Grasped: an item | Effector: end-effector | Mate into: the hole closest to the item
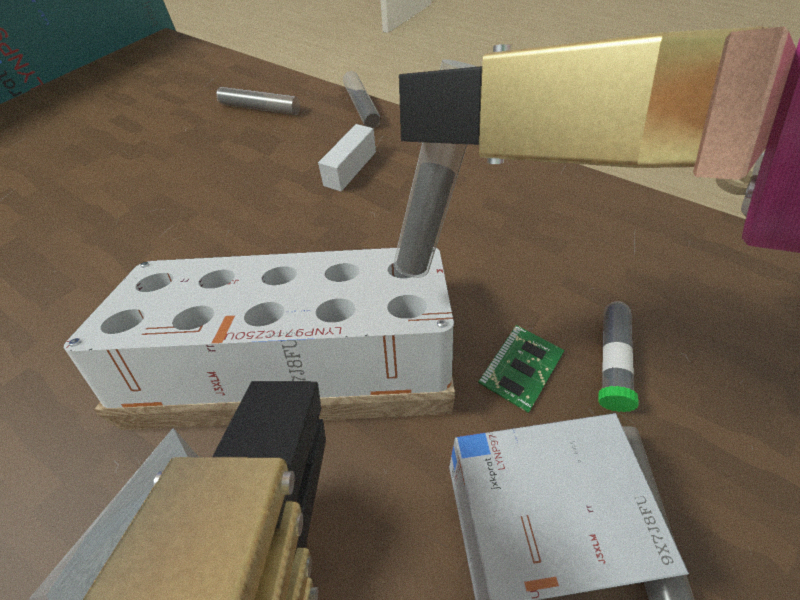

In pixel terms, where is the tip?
(410, 268)
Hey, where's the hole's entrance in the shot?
(407, 306)
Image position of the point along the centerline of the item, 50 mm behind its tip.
(439, 161)
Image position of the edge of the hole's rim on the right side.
(427, 305)
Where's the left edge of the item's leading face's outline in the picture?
(394, 265)
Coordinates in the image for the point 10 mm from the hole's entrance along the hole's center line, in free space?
(406, 289)
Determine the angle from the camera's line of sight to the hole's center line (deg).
54°
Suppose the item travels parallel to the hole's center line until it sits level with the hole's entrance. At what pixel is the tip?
(412, 308)
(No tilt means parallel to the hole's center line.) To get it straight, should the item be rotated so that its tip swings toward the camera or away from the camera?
Toward the camera
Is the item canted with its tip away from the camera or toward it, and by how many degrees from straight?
Tip away from the camera, 2°
